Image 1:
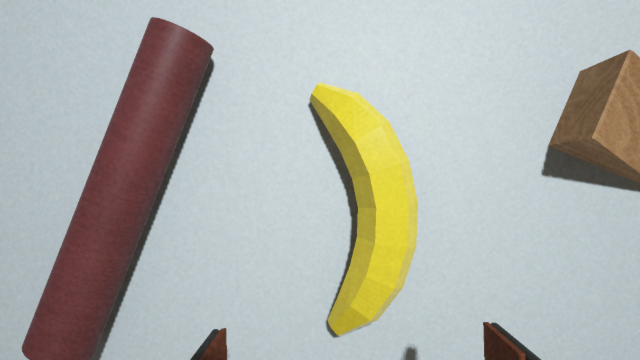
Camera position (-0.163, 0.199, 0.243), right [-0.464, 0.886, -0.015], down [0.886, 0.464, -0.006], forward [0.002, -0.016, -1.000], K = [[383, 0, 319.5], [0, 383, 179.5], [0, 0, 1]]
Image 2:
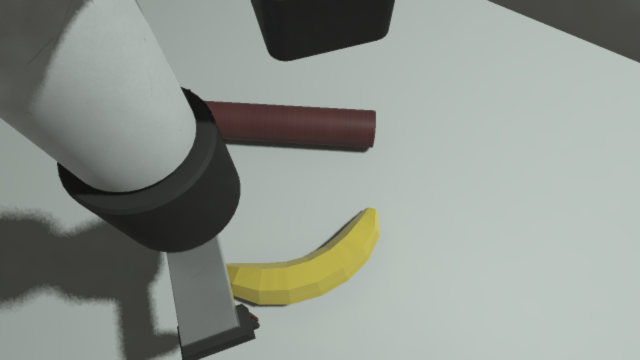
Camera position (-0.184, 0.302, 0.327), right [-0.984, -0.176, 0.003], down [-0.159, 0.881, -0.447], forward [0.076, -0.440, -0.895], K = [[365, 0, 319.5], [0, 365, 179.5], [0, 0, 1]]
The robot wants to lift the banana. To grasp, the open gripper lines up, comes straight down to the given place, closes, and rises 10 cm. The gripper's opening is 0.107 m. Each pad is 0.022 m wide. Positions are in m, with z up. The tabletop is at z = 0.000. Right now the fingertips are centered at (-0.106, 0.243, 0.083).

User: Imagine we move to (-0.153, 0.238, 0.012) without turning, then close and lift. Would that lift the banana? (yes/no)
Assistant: yes

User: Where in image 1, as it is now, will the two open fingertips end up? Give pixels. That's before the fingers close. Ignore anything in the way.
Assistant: (286, 229) and (464, 224)

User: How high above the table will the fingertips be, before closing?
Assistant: 0.012 m
